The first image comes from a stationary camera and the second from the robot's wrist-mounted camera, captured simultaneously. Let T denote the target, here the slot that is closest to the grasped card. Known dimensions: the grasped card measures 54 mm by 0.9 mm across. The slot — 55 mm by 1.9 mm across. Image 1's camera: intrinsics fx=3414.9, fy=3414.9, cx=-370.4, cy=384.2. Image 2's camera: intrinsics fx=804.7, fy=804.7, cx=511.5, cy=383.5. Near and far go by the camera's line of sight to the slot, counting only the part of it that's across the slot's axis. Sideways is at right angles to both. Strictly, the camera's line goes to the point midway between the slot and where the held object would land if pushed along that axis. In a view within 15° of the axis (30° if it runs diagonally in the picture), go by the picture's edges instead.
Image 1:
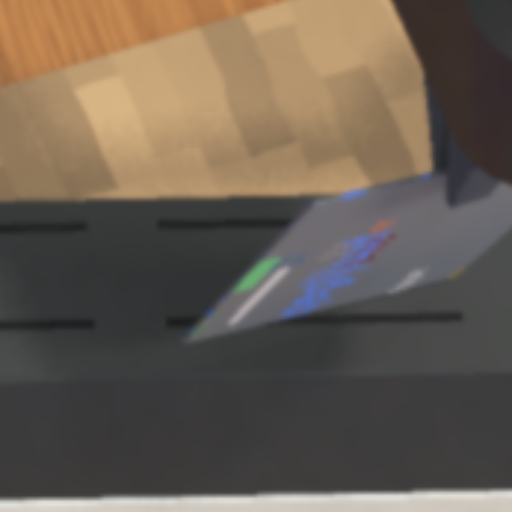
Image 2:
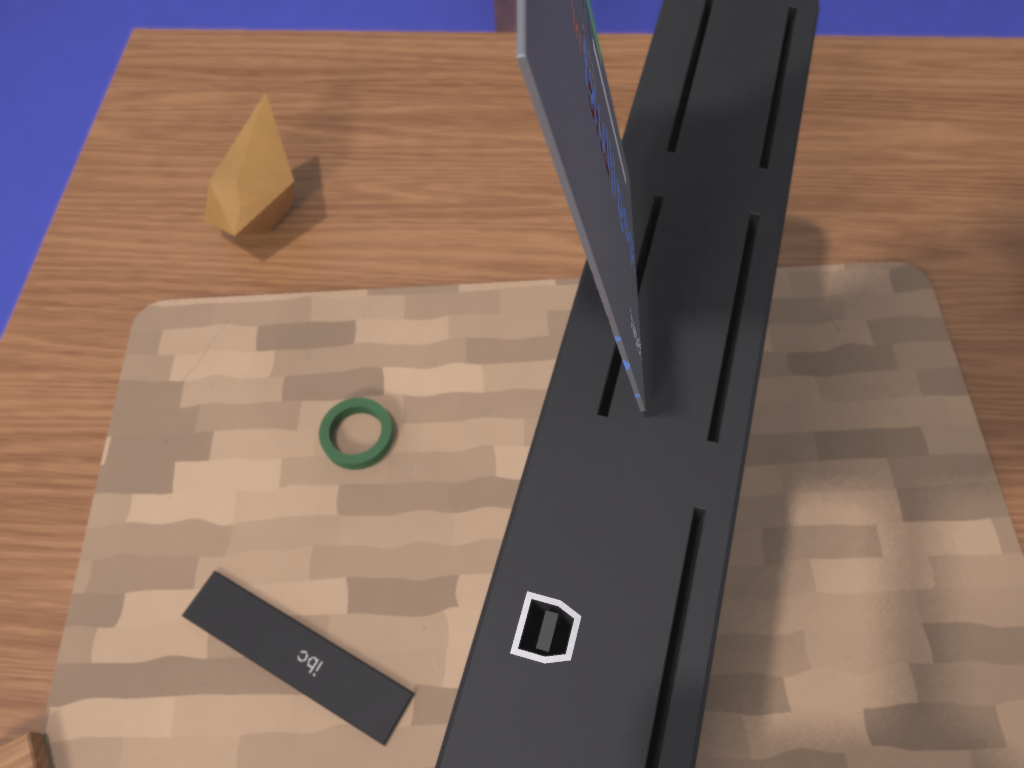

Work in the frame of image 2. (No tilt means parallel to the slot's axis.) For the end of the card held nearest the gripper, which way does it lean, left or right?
left
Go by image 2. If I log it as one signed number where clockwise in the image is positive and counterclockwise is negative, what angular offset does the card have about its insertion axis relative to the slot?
-15°
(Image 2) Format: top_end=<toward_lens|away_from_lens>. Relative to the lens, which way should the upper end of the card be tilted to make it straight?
top_end=away_from_lens
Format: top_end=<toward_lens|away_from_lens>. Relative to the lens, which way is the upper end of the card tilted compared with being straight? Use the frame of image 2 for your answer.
top_end=toward_lens
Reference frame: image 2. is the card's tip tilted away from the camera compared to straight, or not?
yes
